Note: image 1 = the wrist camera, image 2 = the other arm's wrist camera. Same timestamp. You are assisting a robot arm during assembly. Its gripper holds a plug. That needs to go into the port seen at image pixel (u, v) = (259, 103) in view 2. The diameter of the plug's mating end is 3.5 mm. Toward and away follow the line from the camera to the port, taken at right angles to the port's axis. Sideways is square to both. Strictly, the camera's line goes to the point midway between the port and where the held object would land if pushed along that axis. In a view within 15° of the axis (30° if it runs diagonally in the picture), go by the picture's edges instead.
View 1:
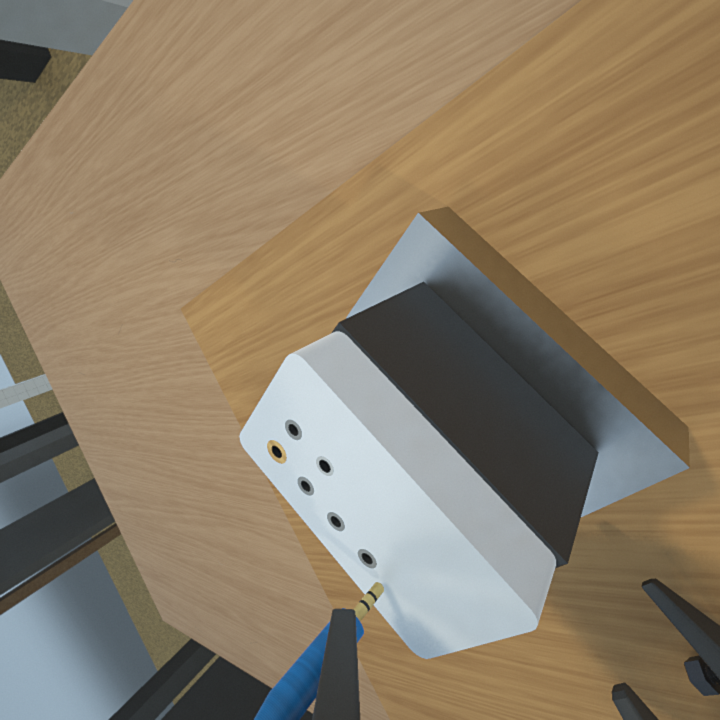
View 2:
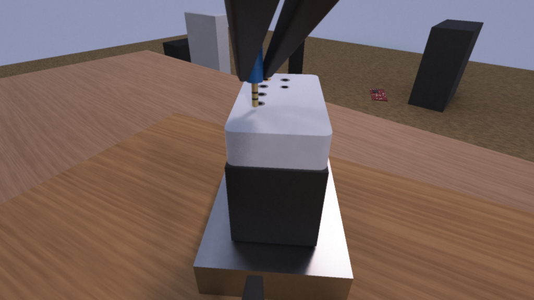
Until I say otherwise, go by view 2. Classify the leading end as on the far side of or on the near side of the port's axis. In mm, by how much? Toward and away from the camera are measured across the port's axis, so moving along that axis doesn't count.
near side, 8 mm
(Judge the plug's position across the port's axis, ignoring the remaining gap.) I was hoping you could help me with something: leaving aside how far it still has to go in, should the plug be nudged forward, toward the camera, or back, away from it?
back
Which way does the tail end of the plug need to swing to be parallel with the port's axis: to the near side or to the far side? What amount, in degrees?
near side, 3°
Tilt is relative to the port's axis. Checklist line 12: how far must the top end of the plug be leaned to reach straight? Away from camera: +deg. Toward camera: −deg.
-3°
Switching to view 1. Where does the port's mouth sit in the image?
[367, 558]
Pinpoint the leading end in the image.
[380, 585]
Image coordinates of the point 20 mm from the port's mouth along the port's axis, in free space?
[325, 611]
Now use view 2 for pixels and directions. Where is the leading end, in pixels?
[255, 106]
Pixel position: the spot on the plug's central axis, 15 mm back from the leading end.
[254, 79]
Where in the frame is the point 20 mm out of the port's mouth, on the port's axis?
[258, 68]
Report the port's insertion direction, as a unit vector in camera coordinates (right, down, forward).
[-0.01, 0.84, 0.54]
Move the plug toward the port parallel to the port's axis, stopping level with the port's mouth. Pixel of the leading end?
[255, 109]
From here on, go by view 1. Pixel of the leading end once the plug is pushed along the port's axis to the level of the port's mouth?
[383, 581]
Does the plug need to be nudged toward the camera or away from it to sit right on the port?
Toward it
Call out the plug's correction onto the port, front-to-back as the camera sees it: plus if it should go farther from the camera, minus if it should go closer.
-3 mm
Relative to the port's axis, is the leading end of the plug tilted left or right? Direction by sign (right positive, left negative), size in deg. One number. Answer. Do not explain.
+3
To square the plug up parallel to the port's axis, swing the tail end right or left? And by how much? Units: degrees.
right, 3°
